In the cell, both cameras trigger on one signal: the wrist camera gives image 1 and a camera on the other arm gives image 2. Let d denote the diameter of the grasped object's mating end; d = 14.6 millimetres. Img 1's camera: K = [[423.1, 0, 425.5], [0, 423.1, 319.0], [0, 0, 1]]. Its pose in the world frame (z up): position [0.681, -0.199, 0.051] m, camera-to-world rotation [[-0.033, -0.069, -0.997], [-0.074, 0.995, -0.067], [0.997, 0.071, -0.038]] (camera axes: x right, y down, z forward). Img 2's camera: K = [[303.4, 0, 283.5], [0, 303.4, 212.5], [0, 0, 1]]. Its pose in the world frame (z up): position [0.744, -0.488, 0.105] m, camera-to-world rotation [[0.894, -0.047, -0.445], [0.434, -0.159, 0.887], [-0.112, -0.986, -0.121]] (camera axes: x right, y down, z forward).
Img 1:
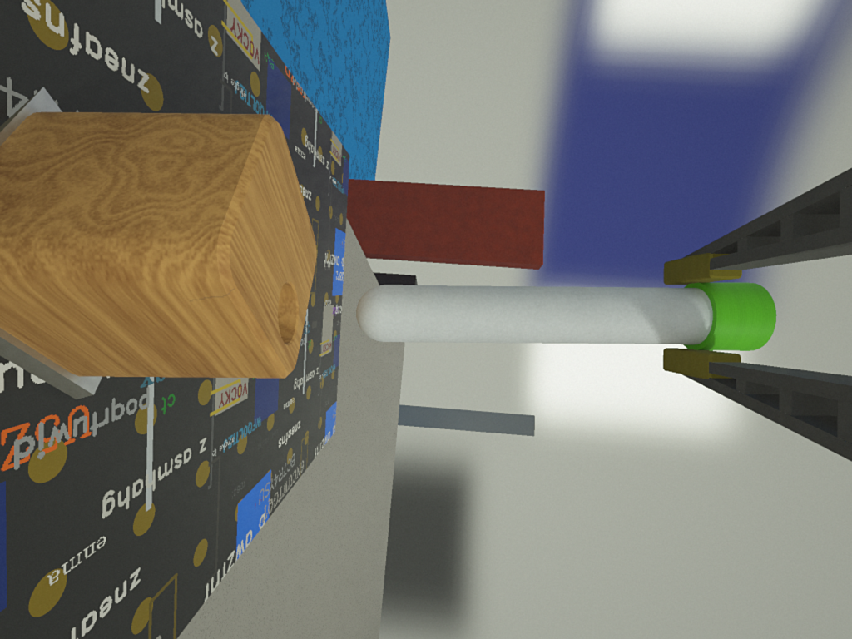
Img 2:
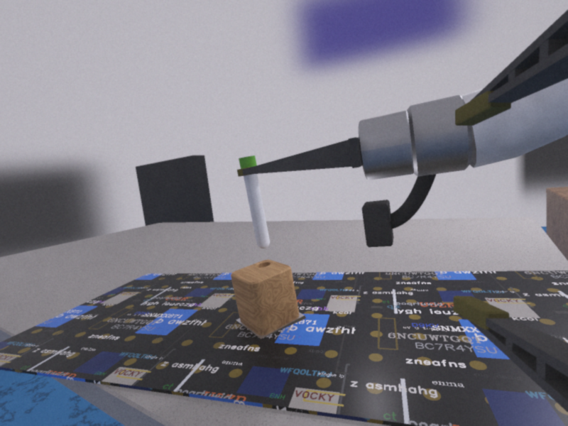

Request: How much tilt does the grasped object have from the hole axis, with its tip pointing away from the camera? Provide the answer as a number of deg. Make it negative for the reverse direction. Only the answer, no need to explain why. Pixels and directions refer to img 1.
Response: 0
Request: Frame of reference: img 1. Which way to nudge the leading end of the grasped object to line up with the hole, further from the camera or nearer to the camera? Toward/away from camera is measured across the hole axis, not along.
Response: Further
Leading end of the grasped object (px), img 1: (356, 313)
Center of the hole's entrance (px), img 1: (289, 313)
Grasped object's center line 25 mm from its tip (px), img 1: (454, 314)
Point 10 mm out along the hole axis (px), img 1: (326, 313)
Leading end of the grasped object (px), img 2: (264, 248)
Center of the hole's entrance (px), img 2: (263, 264)
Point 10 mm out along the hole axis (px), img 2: (261, 256)
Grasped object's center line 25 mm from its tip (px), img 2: (260, 226)
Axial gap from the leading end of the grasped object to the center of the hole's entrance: 19.1 mm
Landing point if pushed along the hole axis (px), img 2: (267, 264)
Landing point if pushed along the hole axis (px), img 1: (282, 312)
